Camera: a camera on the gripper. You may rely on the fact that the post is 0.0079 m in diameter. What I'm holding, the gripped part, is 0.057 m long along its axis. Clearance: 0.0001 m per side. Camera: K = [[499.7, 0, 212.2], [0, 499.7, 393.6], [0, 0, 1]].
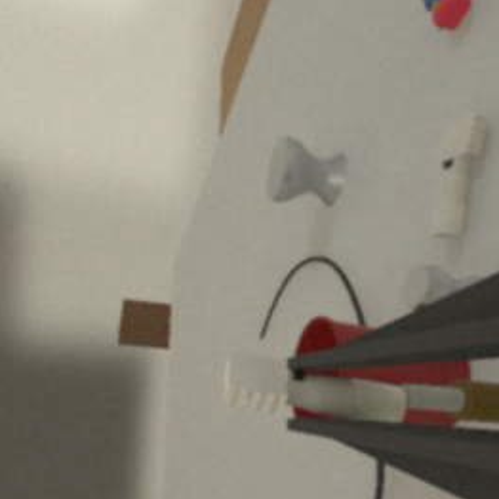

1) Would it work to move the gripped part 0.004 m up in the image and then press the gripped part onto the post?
Not yet. Tilt the gripped part's tail end 6.5° down in the image and 8.8° toward the camera, pivoting on its leading end. Then make that move, and guide it straight on.
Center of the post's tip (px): (405, 396)
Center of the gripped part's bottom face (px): (395, 408)
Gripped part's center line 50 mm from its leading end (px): (248, 380)
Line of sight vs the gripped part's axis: 66.2°
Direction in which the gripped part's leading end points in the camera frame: [0.98, 0.19, 0.07]
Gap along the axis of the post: 0.003 m
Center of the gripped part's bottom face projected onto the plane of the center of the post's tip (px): (404, 409)
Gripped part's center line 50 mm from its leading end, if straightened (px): (251, 398)
